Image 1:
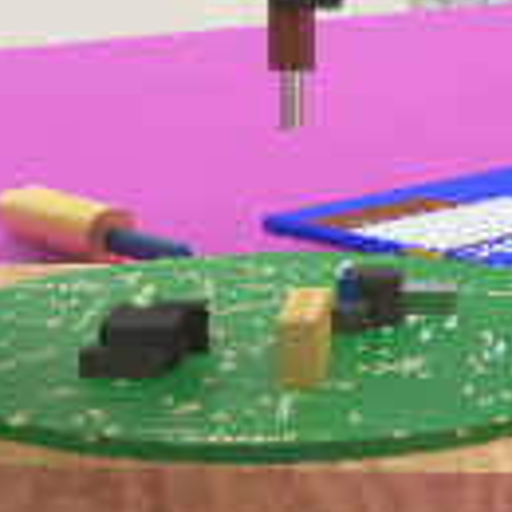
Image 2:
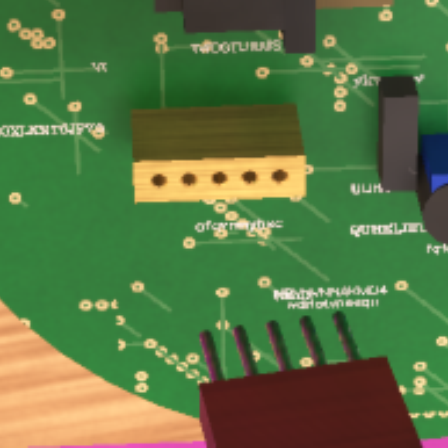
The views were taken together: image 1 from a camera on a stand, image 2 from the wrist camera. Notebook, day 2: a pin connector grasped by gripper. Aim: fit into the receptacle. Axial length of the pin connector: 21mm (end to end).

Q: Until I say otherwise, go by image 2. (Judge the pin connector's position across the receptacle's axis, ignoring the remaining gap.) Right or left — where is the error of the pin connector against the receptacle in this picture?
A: Right
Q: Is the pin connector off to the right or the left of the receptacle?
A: It's off to the right.
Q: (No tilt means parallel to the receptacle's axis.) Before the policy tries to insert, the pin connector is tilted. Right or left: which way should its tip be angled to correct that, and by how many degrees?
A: Right, 8 degrees
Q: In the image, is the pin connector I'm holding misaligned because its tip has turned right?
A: No
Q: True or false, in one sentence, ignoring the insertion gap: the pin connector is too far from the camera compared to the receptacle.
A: False, it is not too far from the camera.
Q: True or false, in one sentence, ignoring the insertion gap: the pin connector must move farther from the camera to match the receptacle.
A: True, it must move farther from the camera.
